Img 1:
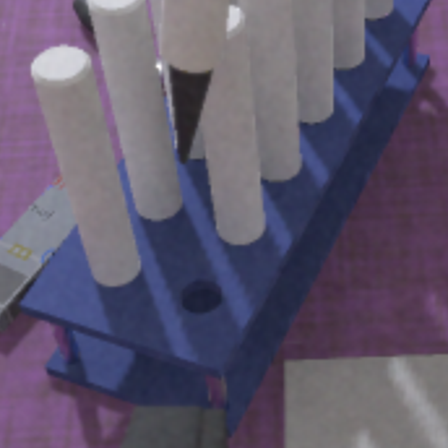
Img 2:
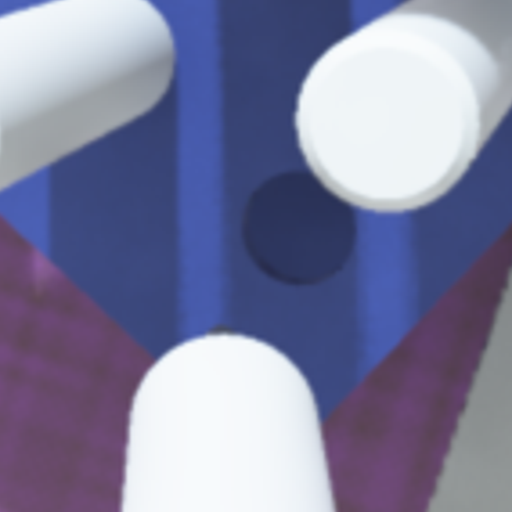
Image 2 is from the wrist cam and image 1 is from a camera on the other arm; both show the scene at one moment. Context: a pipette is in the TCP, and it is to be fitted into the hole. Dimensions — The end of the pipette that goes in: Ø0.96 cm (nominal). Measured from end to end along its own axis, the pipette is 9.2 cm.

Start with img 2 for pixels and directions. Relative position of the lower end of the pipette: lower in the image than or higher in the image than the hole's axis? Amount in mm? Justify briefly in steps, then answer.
Tip at x=220, y=336, hole at x=298, y=228
Gap along the axis ≈ 46.6 mm
Pushed straight in, it lands at x=310, y=241
Its miss has a component of 12.1 px down in the image
Scale that way ≈ 10.58 px/mm
Offset = 12.1 / 10.58 = 1.1 mm
=> 1.1 mm lower
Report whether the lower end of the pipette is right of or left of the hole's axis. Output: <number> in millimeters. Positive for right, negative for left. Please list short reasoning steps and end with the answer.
Tip at x=220, y=336, hole at x=298, y=228
Gap along the axis ≈ 46.6 mm
Pushed straight in, it lands at x=310, y=241
Its miss has a component of 12.2 px right
Scale that way ≈ 10.6 px/mm
Offset = 12.2 / 10.6 = 1.2 mm
=> 1.2
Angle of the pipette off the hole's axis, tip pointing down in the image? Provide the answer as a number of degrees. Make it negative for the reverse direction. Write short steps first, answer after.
Tip at x=220, y=336
30 mm back along its center line: x=224, y=435
If it were straight, that would be at x=138, y=424
The difference has a component of 9.8 px down in the image
At about 14.83 px/mm, that's 9.8 / 14.83 = 0.7 mm
Its rear end leans asin(0.7 / 30) = 1° that way, so its tip points up in the image
=> -1
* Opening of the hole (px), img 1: x=201, y=296
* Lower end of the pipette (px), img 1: x=183, y=160
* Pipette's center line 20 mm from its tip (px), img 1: x=189, y=84
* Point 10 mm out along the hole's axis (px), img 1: x=196, y=270
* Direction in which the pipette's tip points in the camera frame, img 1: [-0.15, 0.57, 0.81]
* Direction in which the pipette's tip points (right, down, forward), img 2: [0.00, -0.16, 0.99]
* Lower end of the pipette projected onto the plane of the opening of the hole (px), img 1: x=206, y=298
